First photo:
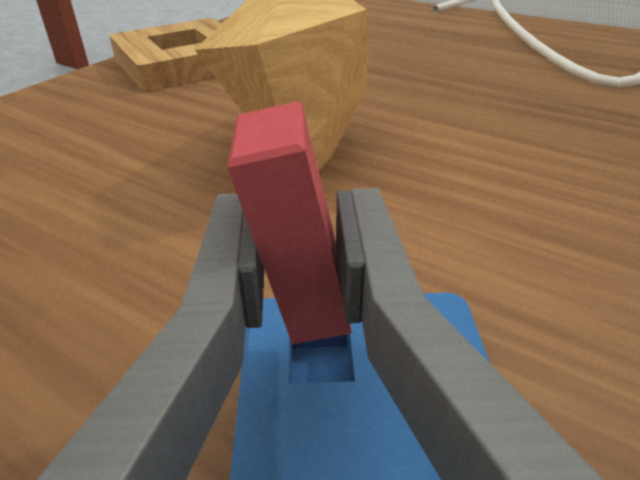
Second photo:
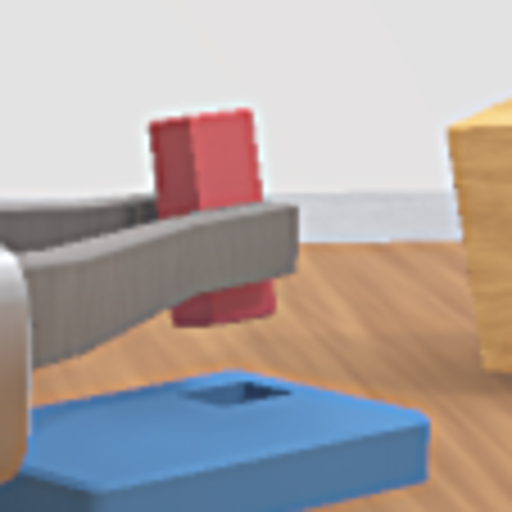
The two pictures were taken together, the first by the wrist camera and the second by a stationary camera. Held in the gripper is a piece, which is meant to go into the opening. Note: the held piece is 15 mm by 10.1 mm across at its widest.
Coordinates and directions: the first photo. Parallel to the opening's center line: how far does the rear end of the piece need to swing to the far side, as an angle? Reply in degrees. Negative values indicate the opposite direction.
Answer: 0
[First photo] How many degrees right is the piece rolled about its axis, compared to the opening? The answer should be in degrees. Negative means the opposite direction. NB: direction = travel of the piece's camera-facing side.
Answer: 1
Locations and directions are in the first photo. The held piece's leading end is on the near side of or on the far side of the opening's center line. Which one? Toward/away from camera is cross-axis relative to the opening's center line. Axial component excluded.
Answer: Near side
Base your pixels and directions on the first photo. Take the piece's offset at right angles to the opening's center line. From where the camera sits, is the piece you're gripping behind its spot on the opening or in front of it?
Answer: In front
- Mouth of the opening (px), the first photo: [320, 346]
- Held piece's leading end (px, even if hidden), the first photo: [320, 309]
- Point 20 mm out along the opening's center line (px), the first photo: [319, 269]
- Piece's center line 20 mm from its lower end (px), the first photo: [293, 219]
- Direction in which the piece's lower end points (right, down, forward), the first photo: [0.21, 0.77, 0.60]
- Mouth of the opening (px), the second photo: [234, 393]
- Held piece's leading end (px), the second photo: [225, 322]
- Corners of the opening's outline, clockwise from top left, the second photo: [172, 394], [244, 380], [296, 392], [223, 407]
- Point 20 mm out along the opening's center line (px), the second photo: [236, 279]
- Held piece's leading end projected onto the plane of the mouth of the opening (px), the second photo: [223, 396]
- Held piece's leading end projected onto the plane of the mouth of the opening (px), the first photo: [320, 356]
